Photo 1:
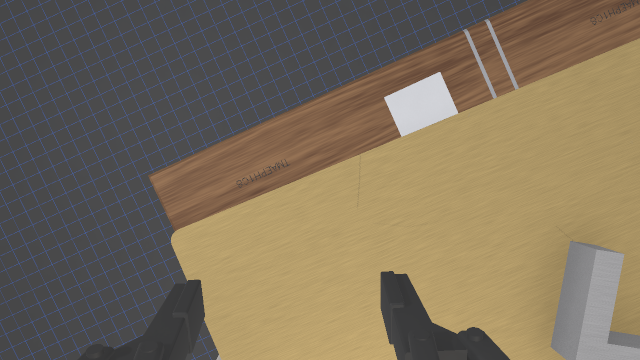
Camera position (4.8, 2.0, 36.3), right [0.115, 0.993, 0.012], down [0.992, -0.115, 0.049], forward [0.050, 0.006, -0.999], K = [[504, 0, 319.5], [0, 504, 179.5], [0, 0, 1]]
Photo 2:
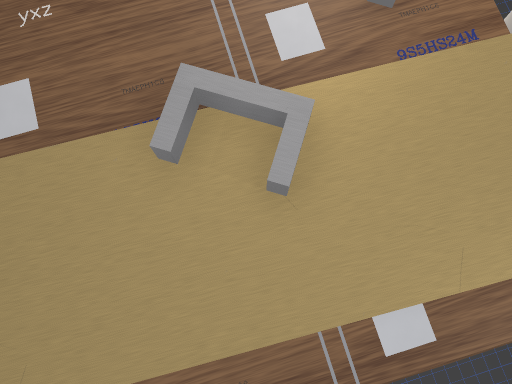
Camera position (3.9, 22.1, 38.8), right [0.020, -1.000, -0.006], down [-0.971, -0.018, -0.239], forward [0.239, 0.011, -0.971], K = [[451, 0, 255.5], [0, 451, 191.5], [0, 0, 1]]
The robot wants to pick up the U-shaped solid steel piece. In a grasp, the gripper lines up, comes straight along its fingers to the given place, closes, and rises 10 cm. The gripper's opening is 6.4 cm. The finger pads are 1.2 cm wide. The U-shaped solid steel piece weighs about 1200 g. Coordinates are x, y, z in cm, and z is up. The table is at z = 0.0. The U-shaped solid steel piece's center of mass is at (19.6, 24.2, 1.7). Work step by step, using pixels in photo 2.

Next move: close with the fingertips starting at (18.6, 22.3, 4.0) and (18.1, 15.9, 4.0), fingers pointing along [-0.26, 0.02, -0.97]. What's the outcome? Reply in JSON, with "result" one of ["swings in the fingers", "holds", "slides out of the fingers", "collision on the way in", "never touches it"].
Open fingertips: (259, 120) and (337, 127)
Their height above the table: 4.0 cm
Way in: clear.
Between the pads: nothing. They close 0.4 cm short of it.
Answer: {"result": "never touches it"}
